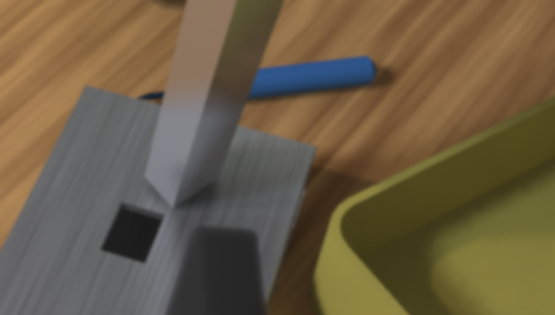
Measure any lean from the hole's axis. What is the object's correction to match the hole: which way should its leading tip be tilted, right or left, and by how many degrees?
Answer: Right, 6 degrees

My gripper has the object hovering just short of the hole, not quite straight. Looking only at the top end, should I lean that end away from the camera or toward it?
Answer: Away from the camera.

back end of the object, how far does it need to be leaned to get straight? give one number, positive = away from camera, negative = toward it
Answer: +8°

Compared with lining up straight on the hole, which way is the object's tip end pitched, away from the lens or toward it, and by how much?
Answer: Away from the lens, 8°

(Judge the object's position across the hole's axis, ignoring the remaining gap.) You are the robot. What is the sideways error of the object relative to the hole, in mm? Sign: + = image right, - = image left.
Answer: +12.7 mm

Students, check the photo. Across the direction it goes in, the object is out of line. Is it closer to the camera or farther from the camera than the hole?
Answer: Farther

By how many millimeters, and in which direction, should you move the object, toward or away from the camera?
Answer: 19.7 mm toward the camera

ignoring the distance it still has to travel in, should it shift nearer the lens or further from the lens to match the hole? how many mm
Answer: nearer the lens, 19.7 mm

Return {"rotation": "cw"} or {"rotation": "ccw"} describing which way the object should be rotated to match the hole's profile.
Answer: {"rotation": "ccw"}

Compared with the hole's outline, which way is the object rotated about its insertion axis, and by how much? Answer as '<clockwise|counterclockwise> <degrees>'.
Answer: clockwise 32

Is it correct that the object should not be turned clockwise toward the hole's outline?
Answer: Yes
